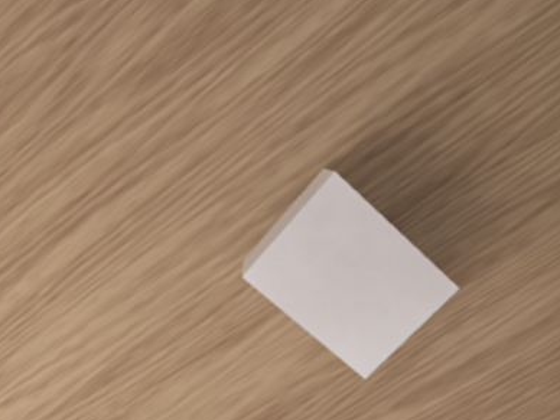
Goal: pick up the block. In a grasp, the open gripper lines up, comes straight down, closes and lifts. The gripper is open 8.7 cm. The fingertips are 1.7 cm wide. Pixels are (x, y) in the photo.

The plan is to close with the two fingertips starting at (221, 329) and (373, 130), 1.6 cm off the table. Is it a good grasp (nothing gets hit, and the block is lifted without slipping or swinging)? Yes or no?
Yes
